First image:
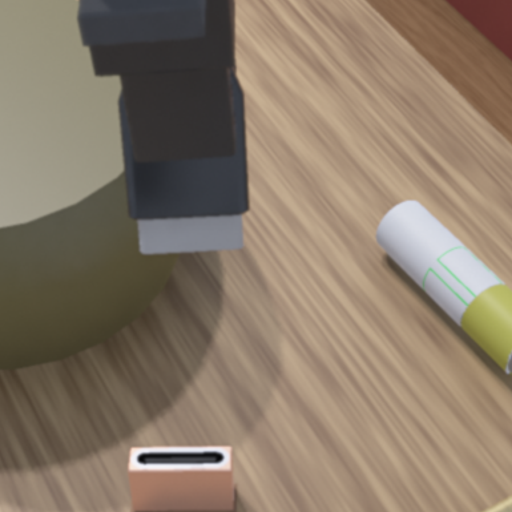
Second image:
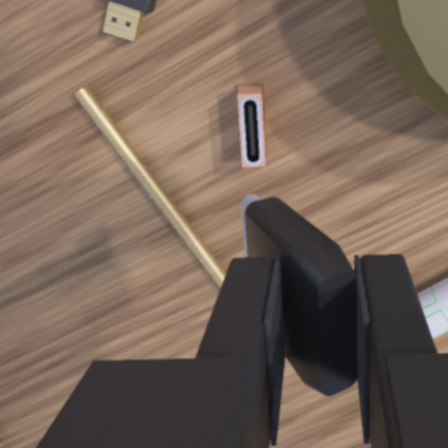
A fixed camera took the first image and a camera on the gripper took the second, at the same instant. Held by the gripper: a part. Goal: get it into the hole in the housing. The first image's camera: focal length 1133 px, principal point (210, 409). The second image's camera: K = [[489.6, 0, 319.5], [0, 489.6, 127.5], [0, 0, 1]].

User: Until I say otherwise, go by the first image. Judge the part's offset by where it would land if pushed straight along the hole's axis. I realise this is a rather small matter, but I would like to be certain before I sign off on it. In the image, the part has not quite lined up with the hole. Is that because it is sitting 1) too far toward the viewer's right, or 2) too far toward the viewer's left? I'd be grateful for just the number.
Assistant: 1

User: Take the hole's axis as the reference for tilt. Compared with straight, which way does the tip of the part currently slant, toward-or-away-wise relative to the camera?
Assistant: Toward the camera
